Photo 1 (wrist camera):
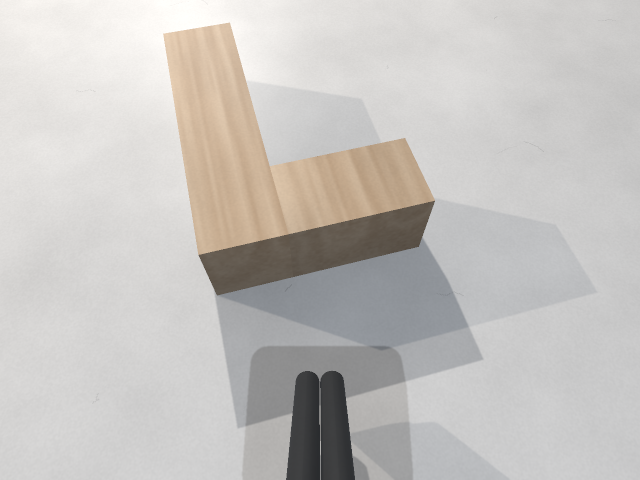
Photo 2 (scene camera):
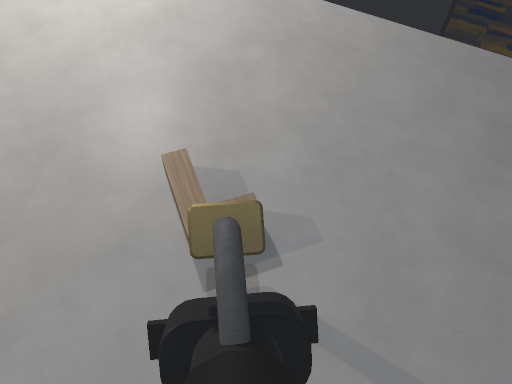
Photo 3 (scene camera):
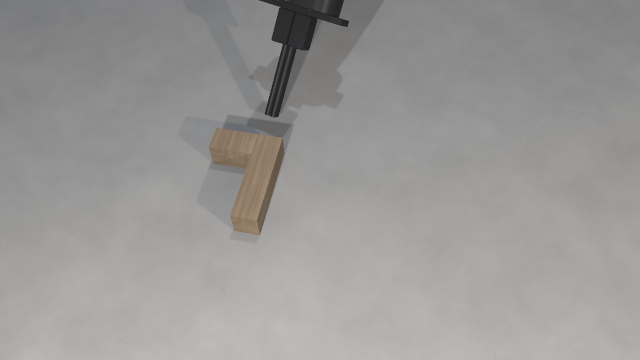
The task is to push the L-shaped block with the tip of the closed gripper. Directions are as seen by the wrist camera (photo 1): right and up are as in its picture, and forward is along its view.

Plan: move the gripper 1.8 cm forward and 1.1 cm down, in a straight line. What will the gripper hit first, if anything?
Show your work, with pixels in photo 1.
Path of the gripper's tip: (319, 393) to (320, 409)
Height above the table: 1.0 cm to -1.1 cm
After 0.7 cm, a finger hits the table at (331, 419).
Answer: The table
